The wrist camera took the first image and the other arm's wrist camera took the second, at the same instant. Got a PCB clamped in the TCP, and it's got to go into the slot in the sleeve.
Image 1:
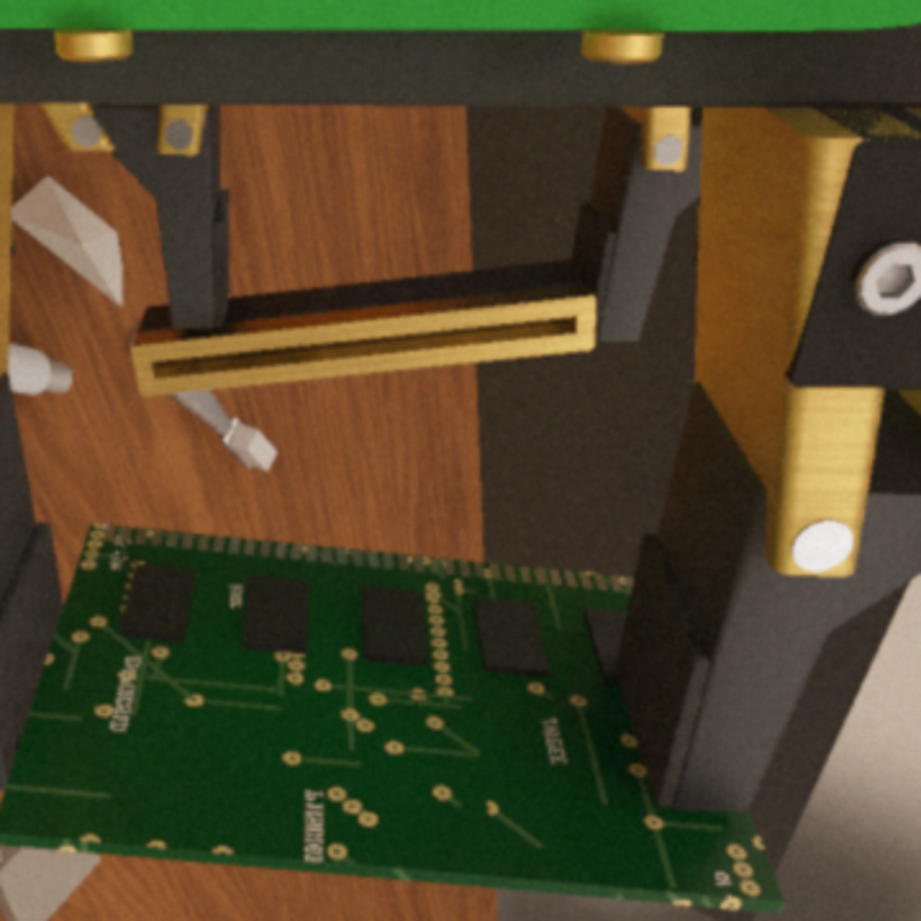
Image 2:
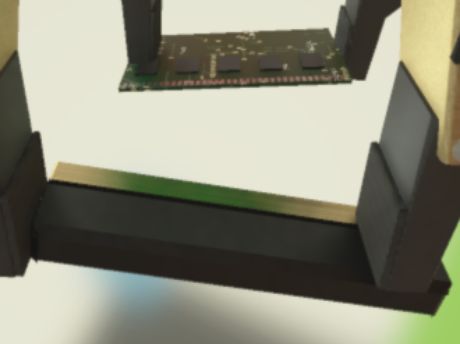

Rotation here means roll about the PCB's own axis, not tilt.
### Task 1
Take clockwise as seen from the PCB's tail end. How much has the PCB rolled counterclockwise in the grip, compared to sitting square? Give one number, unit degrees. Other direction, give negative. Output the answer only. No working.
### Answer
-6

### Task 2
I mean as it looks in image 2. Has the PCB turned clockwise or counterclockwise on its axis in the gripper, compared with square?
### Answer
Counterclockwise

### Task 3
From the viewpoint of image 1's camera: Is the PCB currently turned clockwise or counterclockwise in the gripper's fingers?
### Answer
Clockwise

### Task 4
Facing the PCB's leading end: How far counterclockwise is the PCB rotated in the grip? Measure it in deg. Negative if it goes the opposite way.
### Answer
+6
